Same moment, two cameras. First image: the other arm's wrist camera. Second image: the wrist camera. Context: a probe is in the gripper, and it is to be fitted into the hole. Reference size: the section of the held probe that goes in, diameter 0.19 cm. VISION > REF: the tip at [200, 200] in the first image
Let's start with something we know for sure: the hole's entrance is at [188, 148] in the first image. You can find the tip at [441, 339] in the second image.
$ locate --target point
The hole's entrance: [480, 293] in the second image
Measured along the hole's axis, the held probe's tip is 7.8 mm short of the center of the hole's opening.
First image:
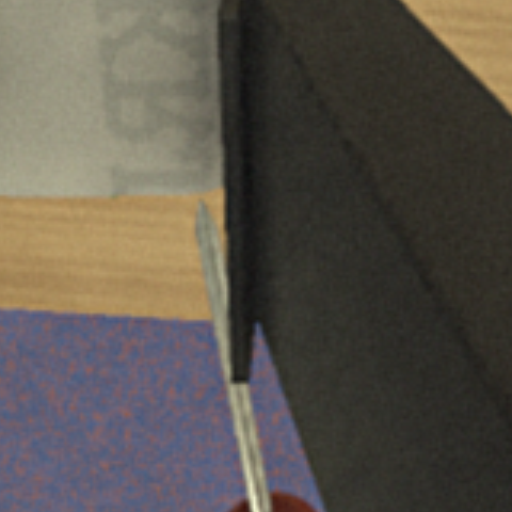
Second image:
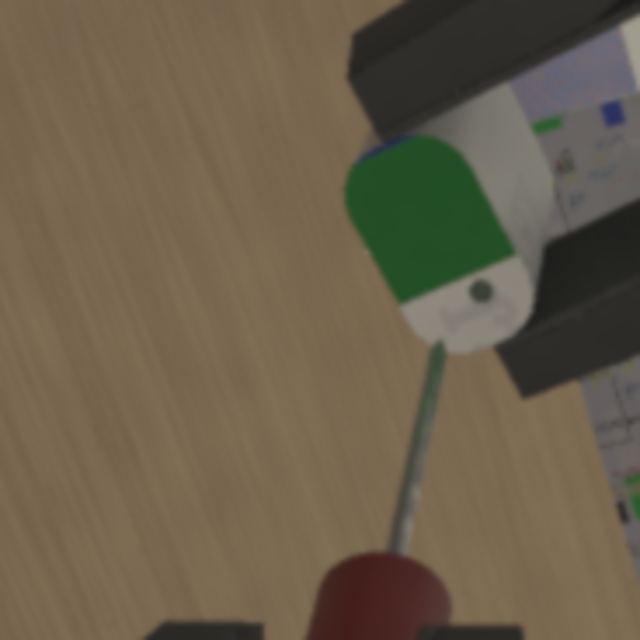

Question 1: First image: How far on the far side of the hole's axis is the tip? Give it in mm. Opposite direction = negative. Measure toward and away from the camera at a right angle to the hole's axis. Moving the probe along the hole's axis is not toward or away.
3
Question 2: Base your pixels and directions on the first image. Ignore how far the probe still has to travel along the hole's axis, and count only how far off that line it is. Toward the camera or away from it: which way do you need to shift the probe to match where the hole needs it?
Toward
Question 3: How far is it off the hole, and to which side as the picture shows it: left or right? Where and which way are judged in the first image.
1 mm to the right
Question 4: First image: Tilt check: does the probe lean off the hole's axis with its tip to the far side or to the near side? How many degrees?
1° to the near side
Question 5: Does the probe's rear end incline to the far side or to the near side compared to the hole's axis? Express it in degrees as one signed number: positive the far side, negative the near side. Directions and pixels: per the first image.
1
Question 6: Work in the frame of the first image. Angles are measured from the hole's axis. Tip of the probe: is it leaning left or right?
Left.
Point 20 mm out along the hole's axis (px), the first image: [202, 349]
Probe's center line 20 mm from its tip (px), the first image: [236, 380]
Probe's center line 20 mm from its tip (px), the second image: [416, 455]
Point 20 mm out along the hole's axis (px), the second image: [457, 380]
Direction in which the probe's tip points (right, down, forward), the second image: [0.00, -0.61, 0.80]
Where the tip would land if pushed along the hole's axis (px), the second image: [450, 307]
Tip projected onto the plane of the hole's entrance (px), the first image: [195, 120]
